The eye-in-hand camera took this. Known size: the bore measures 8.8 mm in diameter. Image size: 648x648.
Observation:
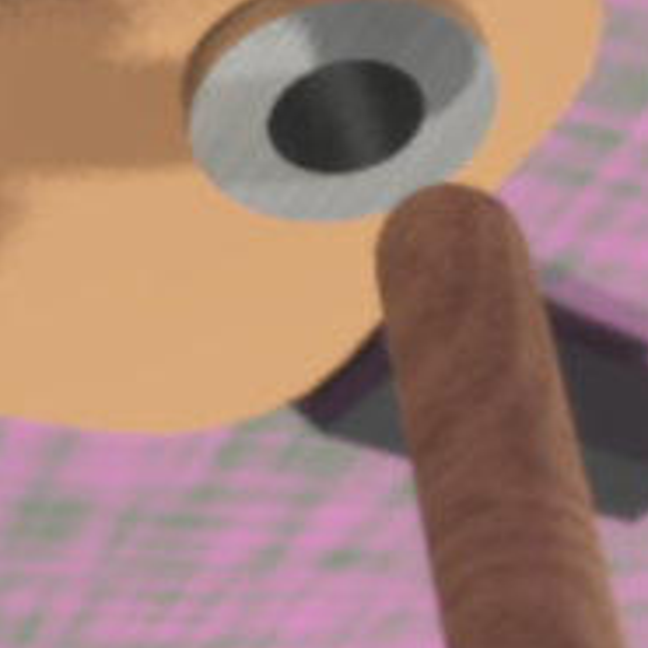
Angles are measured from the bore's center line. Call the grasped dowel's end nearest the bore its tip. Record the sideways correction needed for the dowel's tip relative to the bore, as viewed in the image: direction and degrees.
Left, 4.0°

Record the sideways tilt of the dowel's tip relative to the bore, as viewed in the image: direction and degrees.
Right, 4.0°

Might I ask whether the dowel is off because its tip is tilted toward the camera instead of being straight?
No

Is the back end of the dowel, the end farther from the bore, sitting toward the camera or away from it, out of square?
Toward the camera

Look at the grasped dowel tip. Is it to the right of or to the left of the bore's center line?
right

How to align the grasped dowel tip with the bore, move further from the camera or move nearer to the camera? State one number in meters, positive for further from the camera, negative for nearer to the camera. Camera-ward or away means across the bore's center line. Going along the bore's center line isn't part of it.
-0.0013

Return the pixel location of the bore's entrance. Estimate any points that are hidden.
(347, 119)

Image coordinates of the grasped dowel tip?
(439, 205)

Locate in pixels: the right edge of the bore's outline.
(424, 97)

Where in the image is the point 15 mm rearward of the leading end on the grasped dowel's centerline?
(488, 432)

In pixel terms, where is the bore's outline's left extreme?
(269, 141)

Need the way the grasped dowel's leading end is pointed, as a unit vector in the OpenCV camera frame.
[-0.21, -0.86, 0.47]

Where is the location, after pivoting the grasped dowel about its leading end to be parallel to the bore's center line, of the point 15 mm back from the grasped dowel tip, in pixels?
(512, 437)

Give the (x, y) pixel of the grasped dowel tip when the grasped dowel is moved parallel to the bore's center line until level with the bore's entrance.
(412, 118)

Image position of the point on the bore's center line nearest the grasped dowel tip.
(372, 207)
